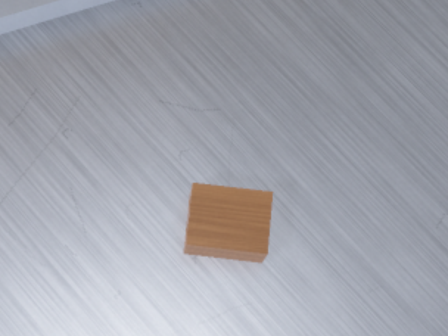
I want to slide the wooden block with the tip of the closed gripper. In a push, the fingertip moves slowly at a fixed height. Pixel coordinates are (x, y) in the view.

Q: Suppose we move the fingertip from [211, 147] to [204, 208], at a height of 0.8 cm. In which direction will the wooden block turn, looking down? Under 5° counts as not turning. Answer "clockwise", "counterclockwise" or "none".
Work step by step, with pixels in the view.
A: In the view, it goes mostly down.
The center of mass is at [227, 223].
The push's line passes left of the center of mass.
Pushing down, left of the center of mass, turns it counterclockwise.
Answer: counterclockwise
